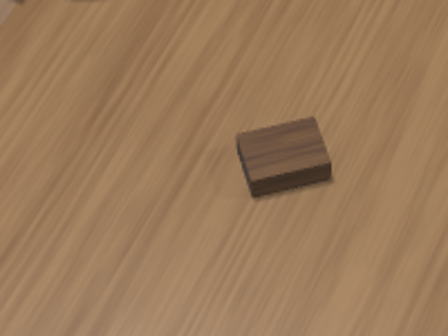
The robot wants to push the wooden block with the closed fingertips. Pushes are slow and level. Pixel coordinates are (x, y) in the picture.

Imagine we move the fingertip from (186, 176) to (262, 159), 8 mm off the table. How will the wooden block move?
It slides along with almost no turn.

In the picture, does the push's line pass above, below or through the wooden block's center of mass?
Through it

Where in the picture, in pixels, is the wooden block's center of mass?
(283, 157)

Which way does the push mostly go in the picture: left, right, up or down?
right
